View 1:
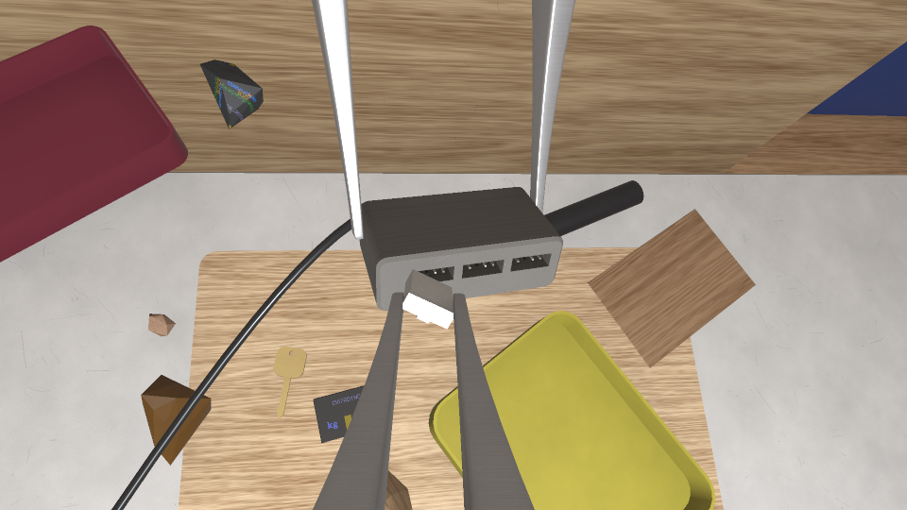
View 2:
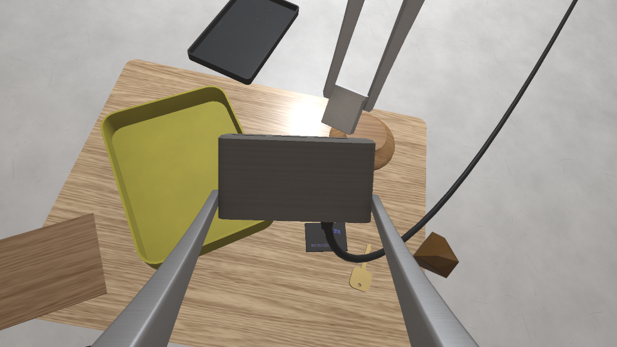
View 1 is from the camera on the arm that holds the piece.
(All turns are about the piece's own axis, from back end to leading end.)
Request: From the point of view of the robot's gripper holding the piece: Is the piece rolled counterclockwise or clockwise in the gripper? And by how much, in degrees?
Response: 26.7° clockwise

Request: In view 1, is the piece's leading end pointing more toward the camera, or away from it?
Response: away

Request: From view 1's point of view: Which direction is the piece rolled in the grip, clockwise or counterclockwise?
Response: clockwise
